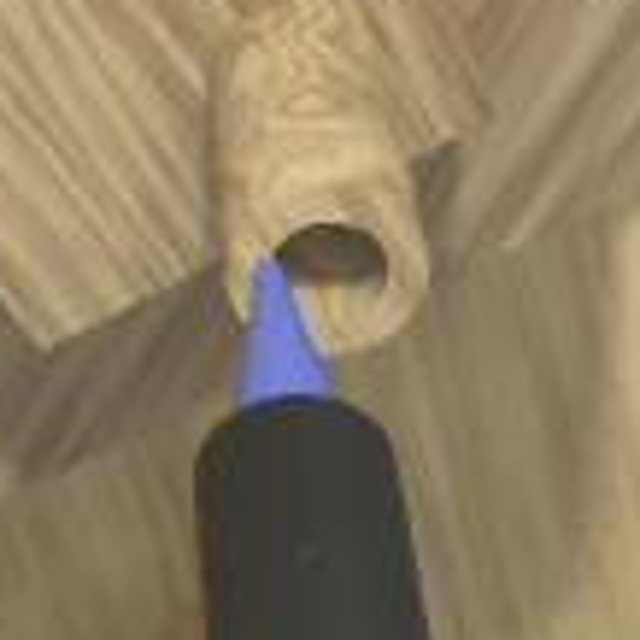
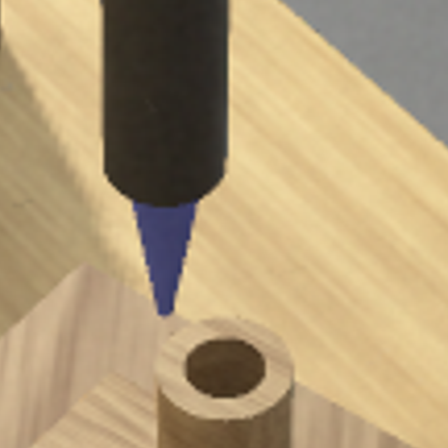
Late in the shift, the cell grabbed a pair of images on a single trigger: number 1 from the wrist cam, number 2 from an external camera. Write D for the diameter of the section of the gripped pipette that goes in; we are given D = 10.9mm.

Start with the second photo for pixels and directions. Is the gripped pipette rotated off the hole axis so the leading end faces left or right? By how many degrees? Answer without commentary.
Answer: left, 0.6°
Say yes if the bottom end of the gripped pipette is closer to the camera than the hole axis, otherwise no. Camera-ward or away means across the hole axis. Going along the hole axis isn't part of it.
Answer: no
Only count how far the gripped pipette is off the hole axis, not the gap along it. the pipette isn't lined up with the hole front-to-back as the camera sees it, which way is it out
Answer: back, away from the camera
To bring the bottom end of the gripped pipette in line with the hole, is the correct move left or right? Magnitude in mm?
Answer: right, 8.2 mm
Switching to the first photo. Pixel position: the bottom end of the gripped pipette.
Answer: (267, 267)
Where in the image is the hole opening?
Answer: (328, 272)
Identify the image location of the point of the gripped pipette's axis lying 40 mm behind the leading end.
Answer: (306, 563)
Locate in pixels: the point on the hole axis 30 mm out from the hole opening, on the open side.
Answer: (360, 471)
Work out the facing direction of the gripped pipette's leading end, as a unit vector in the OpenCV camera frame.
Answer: [0.00, -0.53, 0.85]
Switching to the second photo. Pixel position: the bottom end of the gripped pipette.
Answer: (164, 311)
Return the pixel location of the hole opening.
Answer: (224, 368)
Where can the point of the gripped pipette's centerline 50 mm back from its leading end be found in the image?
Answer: (165, 51)
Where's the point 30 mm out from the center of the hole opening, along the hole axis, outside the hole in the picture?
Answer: (225, 217)
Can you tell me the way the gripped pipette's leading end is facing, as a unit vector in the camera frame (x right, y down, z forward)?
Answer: [0.05, 0.64, 0.76]
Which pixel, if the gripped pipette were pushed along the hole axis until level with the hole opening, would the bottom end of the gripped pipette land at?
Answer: (165, 350)
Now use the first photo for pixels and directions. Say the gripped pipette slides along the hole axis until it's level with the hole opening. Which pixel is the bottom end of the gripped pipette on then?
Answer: (261, 219)
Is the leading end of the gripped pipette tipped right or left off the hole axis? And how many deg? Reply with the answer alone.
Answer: left, 0.2°
